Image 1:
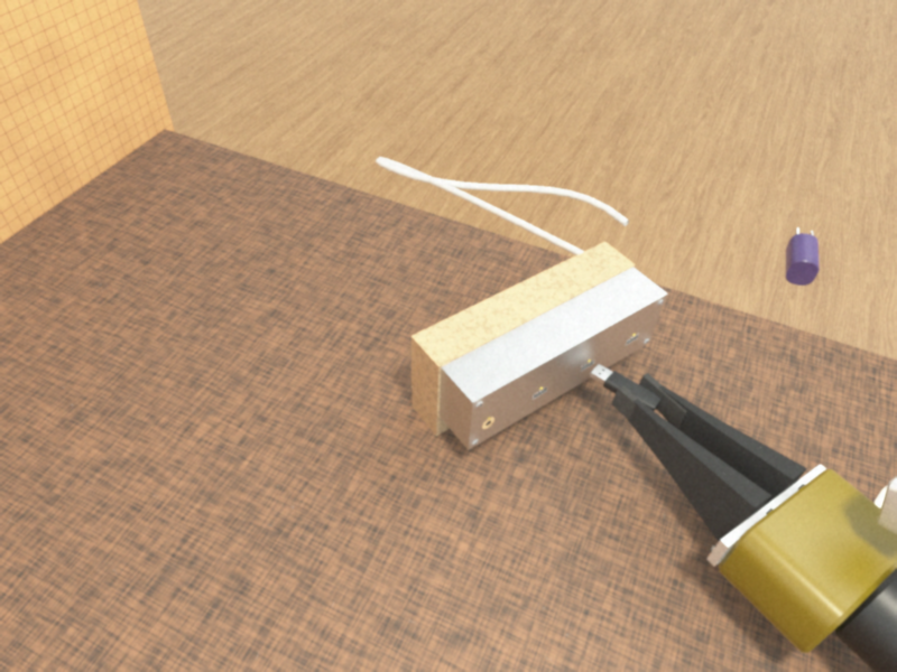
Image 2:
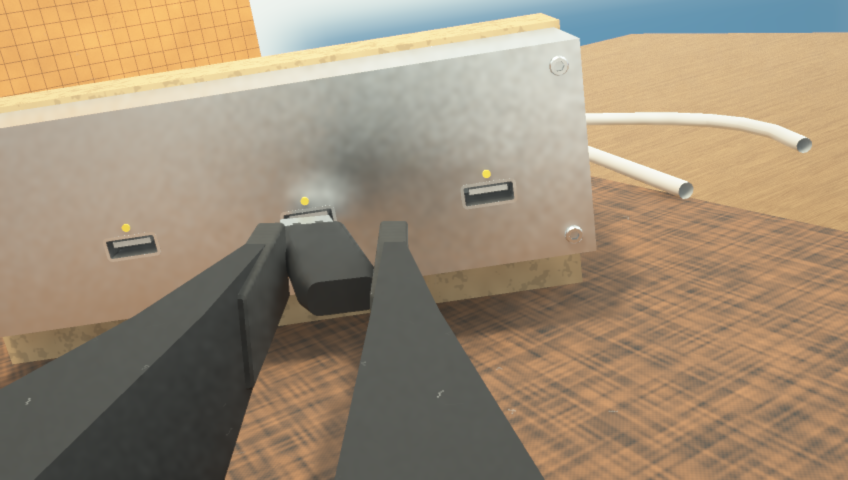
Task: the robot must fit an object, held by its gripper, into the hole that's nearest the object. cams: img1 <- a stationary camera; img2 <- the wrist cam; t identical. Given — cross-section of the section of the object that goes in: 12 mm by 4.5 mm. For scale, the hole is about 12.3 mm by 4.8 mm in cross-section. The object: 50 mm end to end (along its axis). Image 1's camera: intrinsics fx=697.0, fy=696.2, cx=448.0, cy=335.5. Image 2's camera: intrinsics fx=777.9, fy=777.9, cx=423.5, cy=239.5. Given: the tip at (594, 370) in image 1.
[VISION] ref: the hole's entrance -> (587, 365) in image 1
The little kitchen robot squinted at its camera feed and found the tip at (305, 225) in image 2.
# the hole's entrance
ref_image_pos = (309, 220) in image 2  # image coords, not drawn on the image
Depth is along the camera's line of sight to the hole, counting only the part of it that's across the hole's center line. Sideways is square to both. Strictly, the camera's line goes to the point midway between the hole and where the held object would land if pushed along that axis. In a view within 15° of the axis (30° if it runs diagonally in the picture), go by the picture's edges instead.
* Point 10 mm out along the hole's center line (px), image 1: (597, 374)
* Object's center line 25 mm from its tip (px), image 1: (624, 387)
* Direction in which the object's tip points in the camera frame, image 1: [-0.78, -0.48, 0.41]
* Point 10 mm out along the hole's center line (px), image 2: (303, 233)
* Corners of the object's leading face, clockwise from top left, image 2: (279, 219), (329, 214), (330, 232), (281, 237)
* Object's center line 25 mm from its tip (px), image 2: (321, 255)
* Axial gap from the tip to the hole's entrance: 6.3 mm
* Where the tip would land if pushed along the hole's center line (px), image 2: (308, 217)
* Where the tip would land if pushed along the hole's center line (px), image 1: (588, 364)

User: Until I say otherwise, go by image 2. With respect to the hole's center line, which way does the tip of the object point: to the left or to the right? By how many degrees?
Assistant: 12.9° left

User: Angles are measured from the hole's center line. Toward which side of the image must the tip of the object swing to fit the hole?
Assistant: Right

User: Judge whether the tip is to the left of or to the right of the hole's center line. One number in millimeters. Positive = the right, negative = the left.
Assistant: -0.4

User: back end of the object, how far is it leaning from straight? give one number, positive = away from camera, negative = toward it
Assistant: -8.7°

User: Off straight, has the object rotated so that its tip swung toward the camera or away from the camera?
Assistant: Away from the camera

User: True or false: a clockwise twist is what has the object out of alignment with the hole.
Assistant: True

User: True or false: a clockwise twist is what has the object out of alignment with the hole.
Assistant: True

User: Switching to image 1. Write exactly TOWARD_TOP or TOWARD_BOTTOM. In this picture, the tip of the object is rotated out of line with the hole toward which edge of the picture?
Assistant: TOWARD_BOTTOM

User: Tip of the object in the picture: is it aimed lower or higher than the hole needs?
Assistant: lower

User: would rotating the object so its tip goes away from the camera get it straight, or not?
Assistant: yes

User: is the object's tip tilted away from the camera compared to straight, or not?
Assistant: no
